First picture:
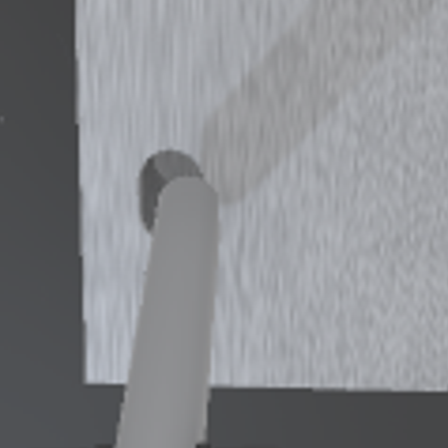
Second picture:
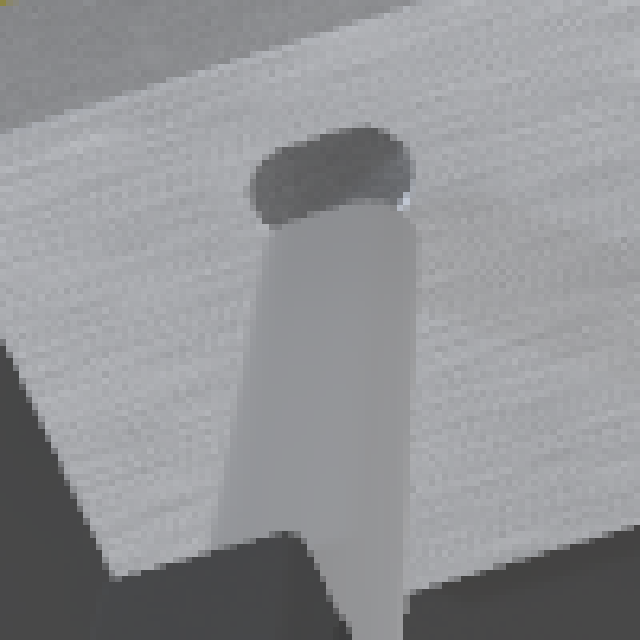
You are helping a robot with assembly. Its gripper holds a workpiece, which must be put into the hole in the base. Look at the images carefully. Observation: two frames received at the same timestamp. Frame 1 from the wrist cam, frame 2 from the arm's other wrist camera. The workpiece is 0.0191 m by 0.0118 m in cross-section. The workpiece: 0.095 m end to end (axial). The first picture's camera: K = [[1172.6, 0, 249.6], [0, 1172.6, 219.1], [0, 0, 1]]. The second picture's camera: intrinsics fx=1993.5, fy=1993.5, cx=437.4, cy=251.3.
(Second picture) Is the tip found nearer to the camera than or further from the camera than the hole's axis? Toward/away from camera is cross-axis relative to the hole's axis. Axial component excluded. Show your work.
The second picture: tip at (340, 253), hole at (331, 185)
The first picture: tip at (189, 218), hole at (171, 197)
Let g be the gap along the axis, d the offset away from the second picture's camera, and s the offset to the right in the second picture
s ≈ 0.0 mm
In the second picture it looks 8.0 mm out along the axis: 0.43 g + 0.9 d = 8.0
In the first picture it looks 4.3 mm across the axis (right is positive): 1.0 d + 0.04 s = 4.3
Solving: g = 9.6 mm, d = 4.3 mm
Final answer: Further
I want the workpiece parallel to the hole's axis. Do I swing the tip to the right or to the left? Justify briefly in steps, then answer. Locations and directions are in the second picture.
Tip at (340, 253)
50 mm back along its center line: (310, 508)
If it were straight, that would be at (370, 497)
The difference has a component of 61.0 px to the left
At about 10.58 px/mm, that's 61.0 / 10.58 = 5.8 mm
Its tail end leans asin(5.8 / 50) = 7° that way, so its tip points to the right
Final answer: Left
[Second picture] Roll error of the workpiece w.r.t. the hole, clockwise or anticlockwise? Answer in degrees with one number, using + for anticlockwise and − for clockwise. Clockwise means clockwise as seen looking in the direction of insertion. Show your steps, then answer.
Across its tip, its midline runs from (265, 276) to (416, 231)
Matched to the hole, that would run from (263, 272) to (417, 234)
So it's rolled about 3° anticlockwise
Final answer: 3
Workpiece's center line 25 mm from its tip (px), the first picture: (181, 285)
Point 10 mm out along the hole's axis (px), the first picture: (167, 215)
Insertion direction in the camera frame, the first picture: [0.00, -0.38, 0.93]
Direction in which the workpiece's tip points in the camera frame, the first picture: [0.01, -0.48, 0.88]
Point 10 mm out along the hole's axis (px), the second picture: (336, 222)
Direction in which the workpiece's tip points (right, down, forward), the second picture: [0.01, -0.48, 0.88]
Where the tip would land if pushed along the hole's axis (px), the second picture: (335, 217)
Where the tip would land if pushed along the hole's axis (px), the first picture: (191, 201)
